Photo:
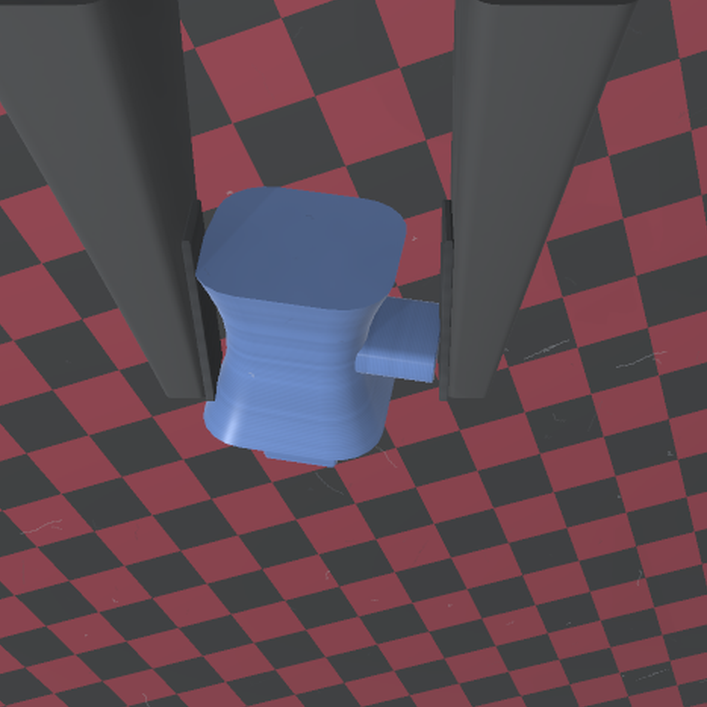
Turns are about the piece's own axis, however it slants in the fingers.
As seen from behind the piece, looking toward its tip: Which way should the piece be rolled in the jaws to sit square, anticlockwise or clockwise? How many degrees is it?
8 deg anticlockwise
